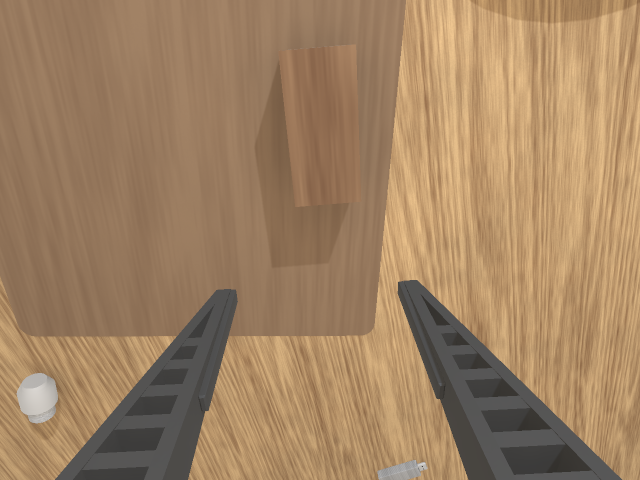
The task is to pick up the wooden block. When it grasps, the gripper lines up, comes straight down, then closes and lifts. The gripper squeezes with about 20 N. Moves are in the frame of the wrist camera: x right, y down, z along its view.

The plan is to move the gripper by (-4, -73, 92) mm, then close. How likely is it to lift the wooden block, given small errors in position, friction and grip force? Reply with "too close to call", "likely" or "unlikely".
too close to call

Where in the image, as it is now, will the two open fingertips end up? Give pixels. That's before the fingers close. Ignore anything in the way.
(266, 123) and (354, 119)

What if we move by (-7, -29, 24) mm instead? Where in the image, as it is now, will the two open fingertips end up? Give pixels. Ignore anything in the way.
(232, 198) and (364, 192)

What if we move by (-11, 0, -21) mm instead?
(166, 307) and (364, 298)

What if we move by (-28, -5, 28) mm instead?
(172, 269) and (301, 262)

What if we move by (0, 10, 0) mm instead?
(237, 330) and (397, 322)
